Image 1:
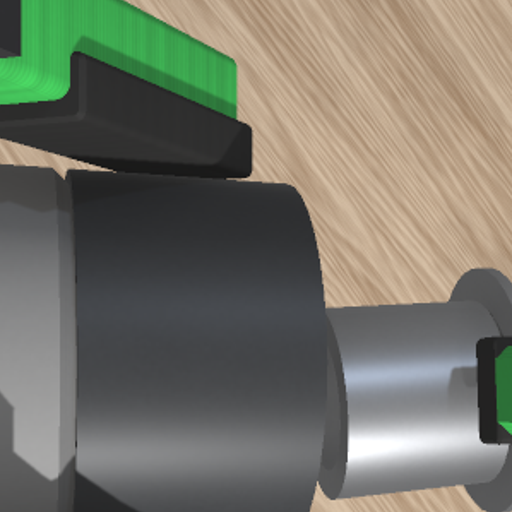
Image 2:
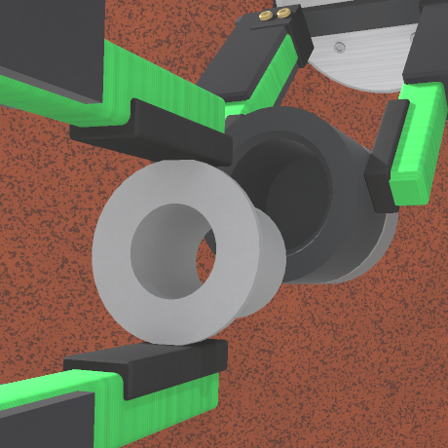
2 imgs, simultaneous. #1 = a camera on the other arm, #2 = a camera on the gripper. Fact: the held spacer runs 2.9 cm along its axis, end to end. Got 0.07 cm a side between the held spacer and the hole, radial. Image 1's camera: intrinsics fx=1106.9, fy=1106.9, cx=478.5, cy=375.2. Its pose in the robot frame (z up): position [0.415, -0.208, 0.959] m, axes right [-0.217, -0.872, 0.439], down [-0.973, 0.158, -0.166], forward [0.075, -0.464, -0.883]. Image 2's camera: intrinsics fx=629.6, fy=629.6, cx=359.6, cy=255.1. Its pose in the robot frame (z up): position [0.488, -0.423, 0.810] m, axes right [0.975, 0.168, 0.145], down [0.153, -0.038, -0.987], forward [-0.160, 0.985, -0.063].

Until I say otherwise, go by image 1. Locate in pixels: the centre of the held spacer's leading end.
(323, 404)

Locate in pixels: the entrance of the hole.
(279, 364)

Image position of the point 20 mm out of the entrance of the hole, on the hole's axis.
(416, 365)

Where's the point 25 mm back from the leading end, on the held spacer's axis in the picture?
(471, 392)

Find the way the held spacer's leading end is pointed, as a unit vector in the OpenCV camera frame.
[-0.93, 0.07, -0.36]

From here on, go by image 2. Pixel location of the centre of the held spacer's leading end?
(232, 260)

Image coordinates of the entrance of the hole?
(273, 194)

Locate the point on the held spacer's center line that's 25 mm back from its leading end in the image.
(181, 252)

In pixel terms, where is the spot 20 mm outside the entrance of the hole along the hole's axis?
(236, 183)

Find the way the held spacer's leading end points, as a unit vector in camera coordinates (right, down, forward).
[0.25, 0.08, 0.96]

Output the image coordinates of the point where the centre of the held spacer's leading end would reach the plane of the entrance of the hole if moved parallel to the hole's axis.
(252, 261)

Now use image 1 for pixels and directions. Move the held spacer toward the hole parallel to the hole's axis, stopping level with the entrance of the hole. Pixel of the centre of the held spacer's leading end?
(252, 404)

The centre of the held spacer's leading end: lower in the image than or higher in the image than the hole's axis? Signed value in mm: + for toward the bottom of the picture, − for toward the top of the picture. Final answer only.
5.8

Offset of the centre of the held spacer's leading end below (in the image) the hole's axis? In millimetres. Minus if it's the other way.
5.8

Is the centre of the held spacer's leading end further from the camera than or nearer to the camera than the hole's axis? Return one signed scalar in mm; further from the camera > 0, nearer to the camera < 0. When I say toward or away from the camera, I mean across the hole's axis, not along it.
18.7

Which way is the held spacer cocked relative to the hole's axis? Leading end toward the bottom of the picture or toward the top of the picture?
Down

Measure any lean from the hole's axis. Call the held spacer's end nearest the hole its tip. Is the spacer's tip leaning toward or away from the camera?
It's leaning away from the camera.

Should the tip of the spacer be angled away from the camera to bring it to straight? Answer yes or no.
no

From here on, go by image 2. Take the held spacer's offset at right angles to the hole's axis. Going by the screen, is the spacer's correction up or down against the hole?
The correction is up on the screen.

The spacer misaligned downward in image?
Yes
